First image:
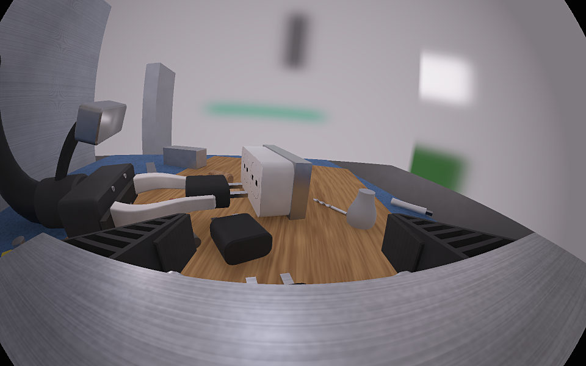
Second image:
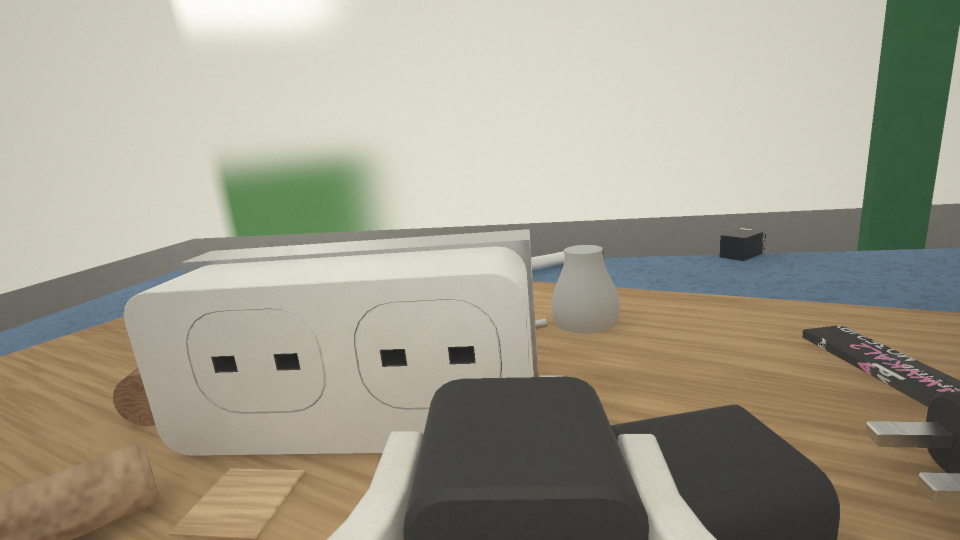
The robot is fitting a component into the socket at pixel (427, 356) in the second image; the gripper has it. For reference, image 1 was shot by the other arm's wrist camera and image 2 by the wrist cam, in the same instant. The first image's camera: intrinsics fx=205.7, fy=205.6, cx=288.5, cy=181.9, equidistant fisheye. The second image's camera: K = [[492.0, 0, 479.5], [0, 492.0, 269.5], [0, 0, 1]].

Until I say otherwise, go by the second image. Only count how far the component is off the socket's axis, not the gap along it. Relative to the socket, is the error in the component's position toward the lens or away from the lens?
Toward the lens
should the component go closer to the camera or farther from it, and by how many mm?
farther from the camera, 7.8 mm
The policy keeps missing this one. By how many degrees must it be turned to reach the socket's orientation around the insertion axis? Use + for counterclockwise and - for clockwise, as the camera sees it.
3°
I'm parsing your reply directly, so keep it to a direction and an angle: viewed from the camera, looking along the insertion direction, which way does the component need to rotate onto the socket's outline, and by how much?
counterclockwise 3°
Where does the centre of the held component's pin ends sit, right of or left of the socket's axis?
Right
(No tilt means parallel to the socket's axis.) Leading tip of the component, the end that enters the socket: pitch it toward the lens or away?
Toward the lens
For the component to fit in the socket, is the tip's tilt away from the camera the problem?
Yes
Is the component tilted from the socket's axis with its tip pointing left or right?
Left
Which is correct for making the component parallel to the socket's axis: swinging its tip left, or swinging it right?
Right
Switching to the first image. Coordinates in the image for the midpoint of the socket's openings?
[254, 180]
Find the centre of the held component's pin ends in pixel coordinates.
[244, 189]
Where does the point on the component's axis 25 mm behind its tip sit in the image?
[220, 190]
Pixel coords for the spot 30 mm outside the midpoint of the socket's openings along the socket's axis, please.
[228, 180]
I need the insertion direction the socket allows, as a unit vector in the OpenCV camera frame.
[0.93, -0.02, 0.37]
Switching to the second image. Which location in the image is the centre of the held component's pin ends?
[511, 381]
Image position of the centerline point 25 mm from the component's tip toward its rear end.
[516, 434]
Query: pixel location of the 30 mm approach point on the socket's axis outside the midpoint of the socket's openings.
[403, 408]
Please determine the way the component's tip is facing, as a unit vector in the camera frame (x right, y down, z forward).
[0.02, -0.26, 0.97]
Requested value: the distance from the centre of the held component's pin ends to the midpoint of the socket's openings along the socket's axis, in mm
15.7
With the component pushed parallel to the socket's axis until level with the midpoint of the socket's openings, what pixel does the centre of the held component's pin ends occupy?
[513, 356]
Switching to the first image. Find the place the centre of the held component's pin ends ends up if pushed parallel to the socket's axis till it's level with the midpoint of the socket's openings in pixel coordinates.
[259, 189]
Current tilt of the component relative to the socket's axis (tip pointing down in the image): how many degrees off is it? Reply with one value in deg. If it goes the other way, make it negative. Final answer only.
-1
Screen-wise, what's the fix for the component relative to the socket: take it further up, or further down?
Take it further up on the screen.
